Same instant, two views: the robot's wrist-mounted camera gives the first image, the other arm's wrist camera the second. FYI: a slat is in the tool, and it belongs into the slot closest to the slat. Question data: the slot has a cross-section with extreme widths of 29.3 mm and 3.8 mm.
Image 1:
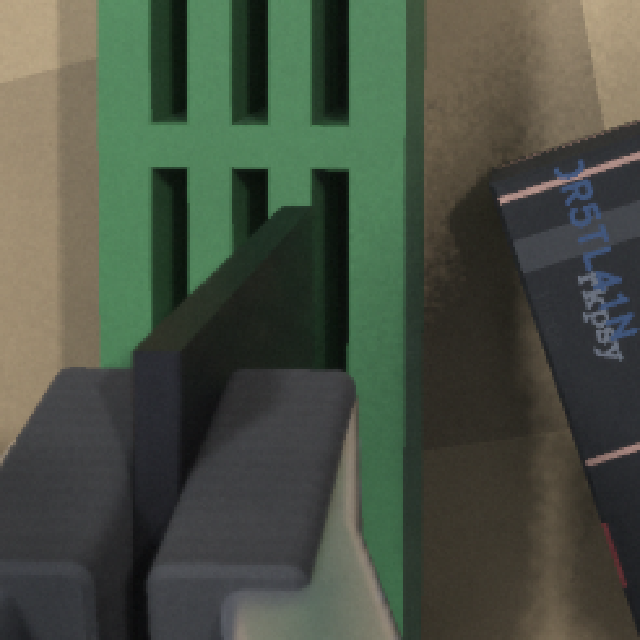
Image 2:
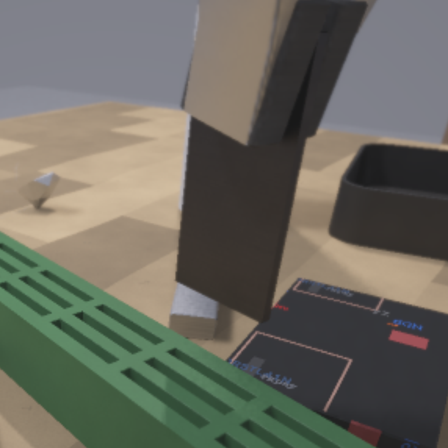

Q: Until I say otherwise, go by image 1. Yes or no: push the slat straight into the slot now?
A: Yes. It's lined up and straight, so guide it straight in.
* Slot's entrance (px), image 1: (329, 307)
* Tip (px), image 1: (298, 356)
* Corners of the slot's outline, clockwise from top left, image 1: (312, 169), (348, 170), (347, 443), (311, 443)
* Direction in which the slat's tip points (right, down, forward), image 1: [0.01, -0.06, 1.00]
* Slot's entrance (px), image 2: (209, 372)
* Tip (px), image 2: (219, 299)
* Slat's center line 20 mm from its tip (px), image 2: (230, 220)
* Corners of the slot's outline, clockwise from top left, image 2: (166, 351), (176, 347), (257, 396), (247, 401)
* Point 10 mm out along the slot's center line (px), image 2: (213, 340)
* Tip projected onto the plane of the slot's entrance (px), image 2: (208, 372)
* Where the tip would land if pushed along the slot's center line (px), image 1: (328, 307)
